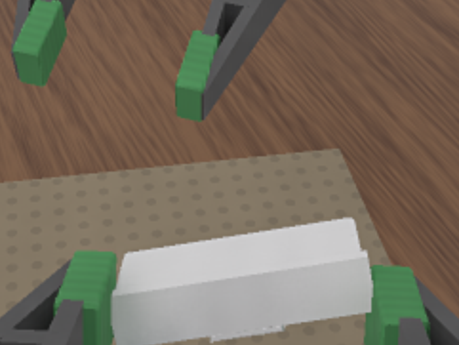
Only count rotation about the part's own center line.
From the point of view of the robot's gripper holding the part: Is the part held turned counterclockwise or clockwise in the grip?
Counterclockwise
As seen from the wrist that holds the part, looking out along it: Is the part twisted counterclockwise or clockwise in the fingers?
Counterclockwise
